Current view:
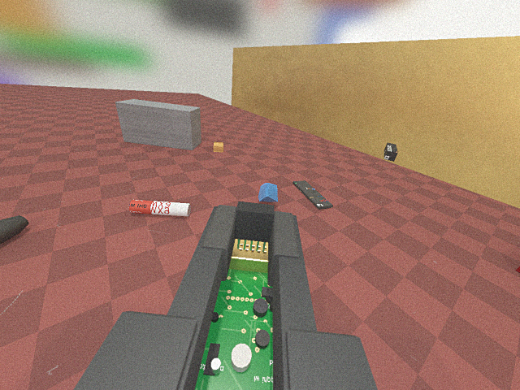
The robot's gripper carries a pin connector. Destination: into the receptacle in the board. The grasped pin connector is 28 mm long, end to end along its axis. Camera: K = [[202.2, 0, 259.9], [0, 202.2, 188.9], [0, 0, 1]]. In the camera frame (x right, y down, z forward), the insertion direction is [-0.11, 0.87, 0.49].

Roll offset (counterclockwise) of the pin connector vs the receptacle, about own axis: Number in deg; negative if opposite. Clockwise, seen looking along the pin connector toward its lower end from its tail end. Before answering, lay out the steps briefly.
Across its lower end, its midline runs from (237, 246) to (264, 249)
Matched to the receptacle, that would run from (237, 246) to (264, 249)
So it's rolled about 0°
Final answer: 0

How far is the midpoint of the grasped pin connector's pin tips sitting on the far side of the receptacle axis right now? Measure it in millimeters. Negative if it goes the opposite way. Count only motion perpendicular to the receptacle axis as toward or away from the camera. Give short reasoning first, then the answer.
Lower end at (251, 247), receptacle at (253, 248)
Gap along the axis ≈ 3.4 mm
Pushed straight in, it lands at (250, 251)
Its miss has a component of 3.5 px to the near side
Scale that way ≈ 1.31 px/mm
Offset = 3.5 / 1.31 = 2.7 mm
Final answer: -2.7

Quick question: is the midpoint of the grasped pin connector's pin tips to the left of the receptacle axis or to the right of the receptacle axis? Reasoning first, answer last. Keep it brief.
Lower end at (251, 247), receptacle at (253, 248)
Gap along the axis ≈ 3.4 mm
Pushed straight in, it lands at (250, 251)
Its miss has a component of 2.2 px left
Scale that way ≈ 1.74 px/mm
Offset = 2.2 / 1.74 = 1.3 mm
Final answer: left

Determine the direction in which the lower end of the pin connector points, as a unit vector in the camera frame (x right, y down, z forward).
[-0.11, 0.87, 0.49]

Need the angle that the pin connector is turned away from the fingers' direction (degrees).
90

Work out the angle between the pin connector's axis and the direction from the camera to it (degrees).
45

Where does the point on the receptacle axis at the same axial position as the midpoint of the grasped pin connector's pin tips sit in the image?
(253, 244)

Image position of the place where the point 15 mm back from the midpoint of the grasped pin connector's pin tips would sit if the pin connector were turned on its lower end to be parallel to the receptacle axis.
(253, 226)

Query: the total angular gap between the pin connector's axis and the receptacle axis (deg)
0
